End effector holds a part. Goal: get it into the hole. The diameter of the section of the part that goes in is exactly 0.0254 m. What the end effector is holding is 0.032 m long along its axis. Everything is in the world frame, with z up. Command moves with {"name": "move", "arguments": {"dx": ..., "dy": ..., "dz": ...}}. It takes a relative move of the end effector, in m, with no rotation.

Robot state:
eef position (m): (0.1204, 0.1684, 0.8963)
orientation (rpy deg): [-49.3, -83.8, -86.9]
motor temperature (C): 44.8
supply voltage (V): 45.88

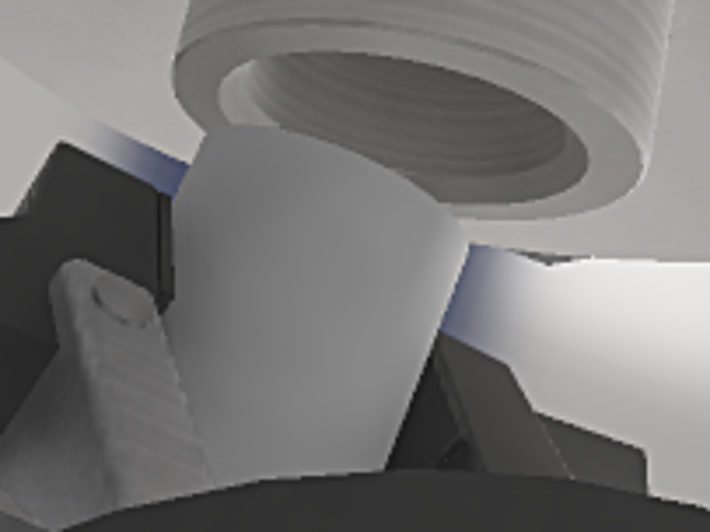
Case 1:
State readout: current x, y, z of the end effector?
(0.1204, 0.1684, 0.8963)
